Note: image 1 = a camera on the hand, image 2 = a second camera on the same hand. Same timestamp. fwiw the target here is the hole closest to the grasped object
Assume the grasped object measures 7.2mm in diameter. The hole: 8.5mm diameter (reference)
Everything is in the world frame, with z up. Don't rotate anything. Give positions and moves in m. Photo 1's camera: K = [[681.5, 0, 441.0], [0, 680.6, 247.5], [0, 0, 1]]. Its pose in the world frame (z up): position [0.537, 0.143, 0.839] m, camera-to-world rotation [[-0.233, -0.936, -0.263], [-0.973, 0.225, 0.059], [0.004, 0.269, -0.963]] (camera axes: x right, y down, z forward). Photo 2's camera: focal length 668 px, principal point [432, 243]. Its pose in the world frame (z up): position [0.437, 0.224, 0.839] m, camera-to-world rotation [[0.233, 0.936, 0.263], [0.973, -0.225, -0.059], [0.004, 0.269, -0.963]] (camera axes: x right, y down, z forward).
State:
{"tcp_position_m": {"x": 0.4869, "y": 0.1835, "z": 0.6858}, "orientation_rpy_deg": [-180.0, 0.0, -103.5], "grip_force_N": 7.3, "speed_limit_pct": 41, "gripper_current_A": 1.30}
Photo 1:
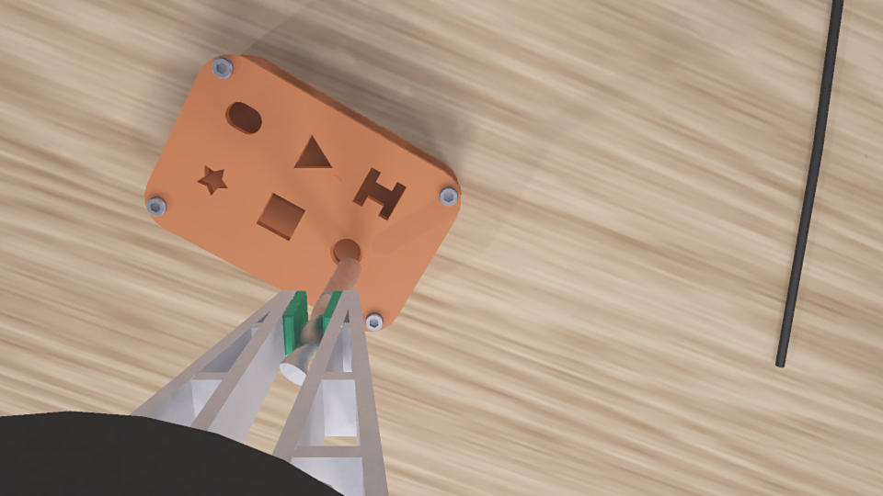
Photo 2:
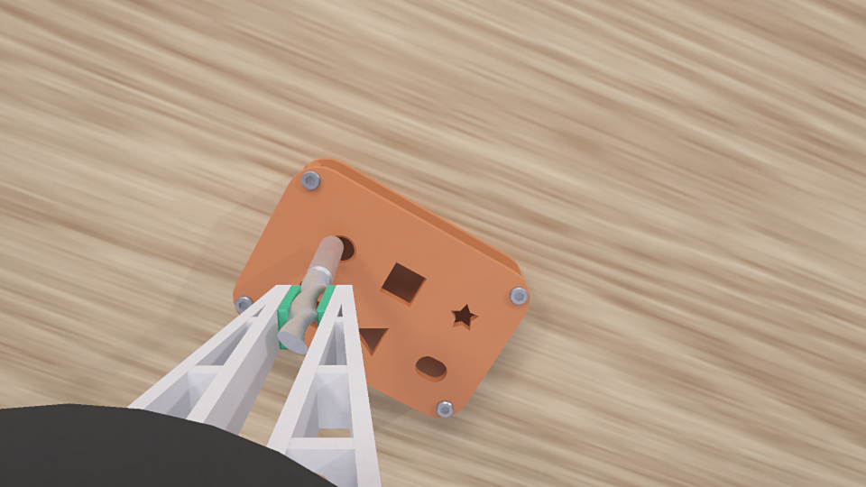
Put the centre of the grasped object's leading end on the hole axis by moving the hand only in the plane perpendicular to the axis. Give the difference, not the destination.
{"x": 0.0034, "y": 0.0009, "z": 0.0000}
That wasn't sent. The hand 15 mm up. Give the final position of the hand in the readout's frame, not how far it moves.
{"x": 0.4869, "y": 0.1835, "z": 0.7008}
